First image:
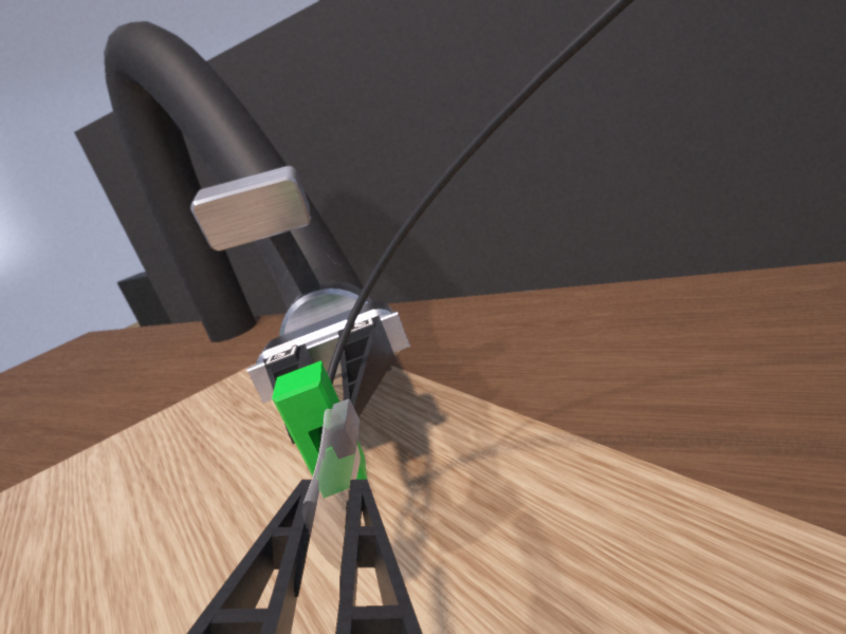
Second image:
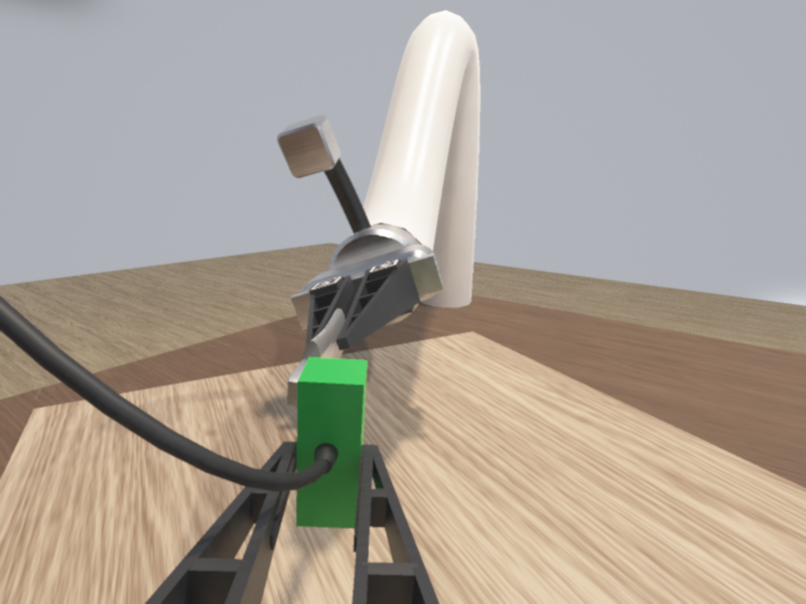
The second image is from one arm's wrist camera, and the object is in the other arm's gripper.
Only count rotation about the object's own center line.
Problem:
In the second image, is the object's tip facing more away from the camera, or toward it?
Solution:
Toward
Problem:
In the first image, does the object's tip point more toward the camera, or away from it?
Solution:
Away
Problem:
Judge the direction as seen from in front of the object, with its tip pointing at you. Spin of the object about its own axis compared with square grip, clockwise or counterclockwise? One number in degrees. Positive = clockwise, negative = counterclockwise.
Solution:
+23
